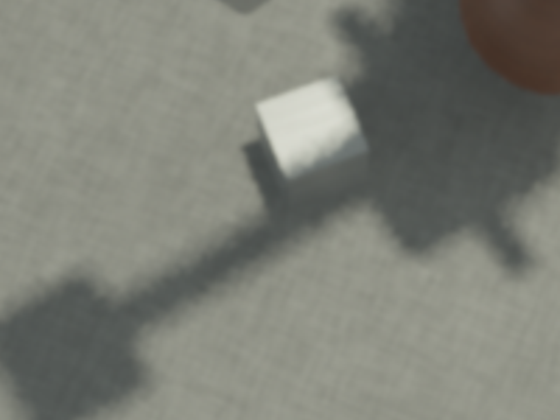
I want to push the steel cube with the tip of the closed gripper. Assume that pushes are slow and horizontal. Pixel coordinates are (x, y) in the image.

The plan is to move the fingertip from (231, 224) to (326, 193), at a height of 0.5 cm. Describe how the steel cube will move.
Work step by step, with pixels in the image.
In the image, it goes mostly right.
The center of mass is at (312, 143). Projected to the push's height, it's at (313, 155).
The push's line passes below the center of mass.
Pushing right, below the center of mass, turns it counterclockwise.
Answer: It slides, and turns counterclockwise by about 40° (seen from above).
